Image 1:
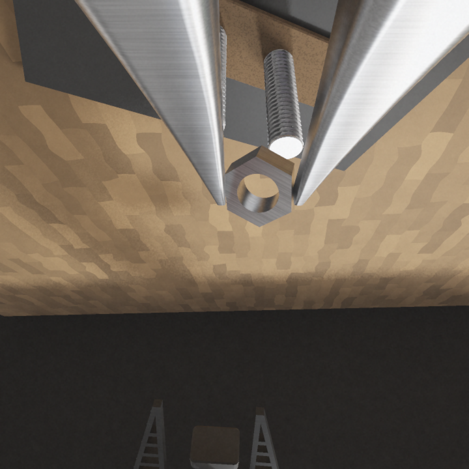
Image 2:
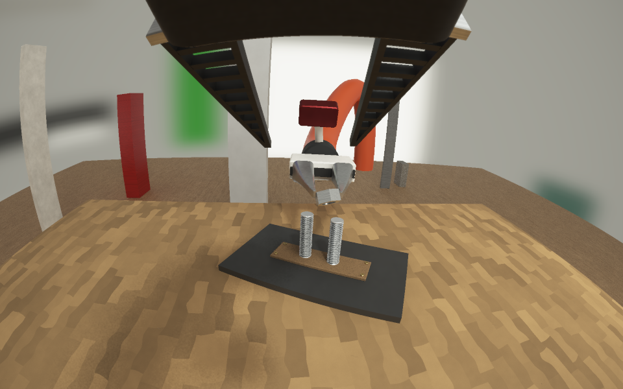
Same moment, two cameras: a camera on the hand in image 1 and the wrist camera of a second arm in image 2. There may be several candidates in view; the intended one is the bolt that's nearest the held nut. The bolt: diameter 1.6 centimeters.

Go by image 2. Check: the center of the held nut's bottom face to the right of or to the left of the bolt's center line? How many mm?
left, 11.3 mm

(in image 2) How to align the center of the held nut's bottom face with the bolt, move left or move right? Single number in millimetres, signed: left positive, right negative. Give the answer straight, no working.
-11.3

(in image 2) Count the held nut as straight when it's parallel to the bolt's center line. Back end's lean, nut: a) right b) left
b

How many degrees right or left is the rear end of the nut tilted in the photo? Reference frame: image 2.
16.5° left.

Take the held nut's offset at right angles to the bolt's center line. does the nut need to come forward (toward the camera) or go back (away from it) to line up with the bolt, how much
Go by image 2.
forward, 1.2 mm

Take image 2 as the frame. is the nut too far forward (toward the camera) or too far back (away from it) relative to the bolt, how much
too far back, 1.2 mm

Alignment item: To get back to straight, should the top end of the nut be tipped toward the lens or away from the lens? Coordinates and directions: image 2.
The top end should be tipped 28.8° toward the lens.

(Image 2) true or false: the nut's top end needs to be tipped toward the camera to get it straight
true
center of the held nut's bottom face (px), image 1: [263, 180]
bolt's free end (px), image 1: [285, 148]
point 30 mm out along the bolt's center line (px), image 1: [290, 205]
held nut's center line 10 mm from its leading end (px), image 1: [259, 189]
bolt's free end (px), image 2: [337, 219]
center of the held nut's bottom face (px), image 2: [328, 203]
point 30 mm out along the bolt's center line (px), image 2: [339, 195]
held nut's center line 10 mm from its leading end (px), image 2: [327, 194]
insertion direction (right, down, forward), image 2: [-0.05, 0.94, 0.34]
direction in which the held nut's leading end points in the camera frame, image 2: [0.19, 0.97, -0.17]
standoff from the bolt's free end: 19.1 mm
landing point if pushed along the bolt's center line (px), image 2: [327, 218]
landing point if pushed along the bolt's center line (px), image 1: [261, 144]

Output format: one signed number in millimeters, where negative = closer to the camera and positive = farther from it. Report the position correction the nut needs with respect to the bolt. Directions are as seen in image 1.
4.2

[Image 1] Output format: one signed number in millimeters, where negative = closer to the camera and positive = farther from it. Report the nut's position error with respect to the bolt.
-4.2
